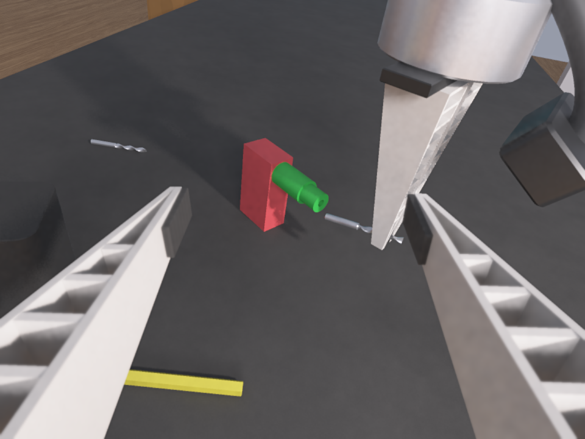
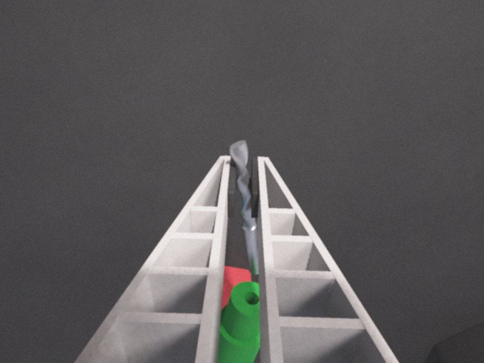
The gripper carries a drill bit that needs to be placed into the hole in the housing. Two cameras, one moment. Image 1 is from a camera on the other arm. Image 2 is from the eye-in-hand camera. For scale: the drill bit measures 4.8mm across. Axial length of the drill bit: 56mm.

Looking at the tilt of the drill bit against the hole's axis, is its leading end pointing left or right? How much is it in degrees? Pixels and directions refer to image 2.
15° right

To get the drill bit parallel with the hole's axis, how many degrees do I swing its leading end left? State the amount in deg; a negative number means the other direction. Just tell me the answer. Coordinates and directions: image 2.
15

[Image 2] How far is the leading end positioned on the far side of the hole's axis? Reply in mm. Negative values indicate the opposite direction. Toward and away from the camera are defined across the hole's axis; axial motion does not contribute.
7.0

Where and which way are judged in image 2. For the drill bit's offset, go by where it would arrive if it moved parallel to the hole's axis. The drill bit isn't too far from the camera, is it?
Yes, it is.

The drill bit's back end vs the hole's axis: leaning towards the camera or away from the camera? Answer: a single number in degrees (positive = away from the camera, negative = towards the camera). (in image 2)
-14

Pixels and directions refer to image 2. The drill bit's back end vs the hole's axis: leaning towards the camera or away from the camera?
towards
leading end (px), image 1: (325, 216)
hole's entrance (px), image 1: (320, 203)
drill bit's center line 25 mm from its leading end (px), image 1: (358, 226)
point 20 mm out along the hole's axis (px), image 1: (340, 218)
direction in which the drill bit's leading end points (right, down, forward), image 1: [-0.86, -0.29, 0.42]
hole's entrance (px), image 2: (251, 298)
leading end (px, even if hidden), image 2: (255, 269)
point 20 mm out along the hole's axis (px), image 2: (265, 259)
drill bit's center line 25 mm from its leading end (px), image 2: (248, 224)
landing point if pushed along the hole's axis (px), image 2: (251, 281)
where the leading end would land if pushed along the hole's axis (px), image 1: (319, 211)
